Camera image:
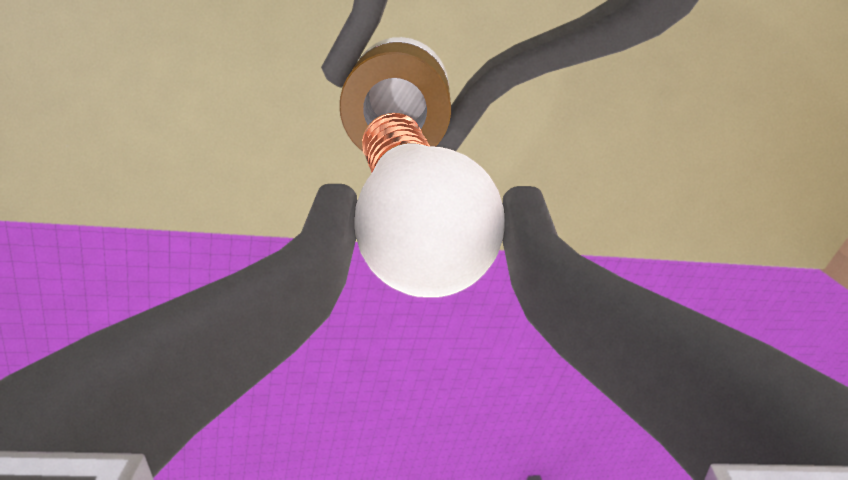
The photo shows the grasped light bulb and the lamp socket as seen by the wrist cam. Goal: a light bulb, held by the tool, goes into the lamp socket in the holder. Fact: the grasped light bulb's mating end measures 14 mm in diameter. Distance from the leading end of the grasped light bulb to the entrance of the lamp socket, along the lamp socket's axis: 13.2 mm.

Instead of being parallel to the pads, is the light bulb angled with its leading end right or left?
Left
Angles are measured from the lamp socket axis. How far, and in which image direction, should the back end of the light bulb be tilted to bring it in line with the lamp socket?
19° to the left
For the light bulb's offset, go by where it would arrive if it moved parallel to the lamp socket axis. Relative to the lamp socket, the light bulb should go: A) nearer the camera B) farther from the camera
A
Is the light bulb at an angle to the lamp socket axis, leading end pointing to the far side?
No
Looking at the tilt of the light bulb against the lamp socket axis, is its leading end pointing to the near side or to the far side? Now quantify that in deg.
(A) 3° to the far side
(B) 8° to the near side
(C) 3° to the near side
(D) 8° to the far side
B
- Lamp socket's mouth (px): (395, 110)
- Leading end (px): (391, 139)
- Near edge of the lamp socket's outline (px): (402, 79)
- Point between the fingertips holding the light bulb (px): (429, 209)
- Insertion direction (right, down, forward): [0.02, -0.47, 0.88]
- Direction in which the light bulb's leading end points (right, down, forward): [-0.27, -0.63, 0.73]
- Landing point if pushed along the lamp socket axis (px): (394, 122)
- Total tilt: 21°
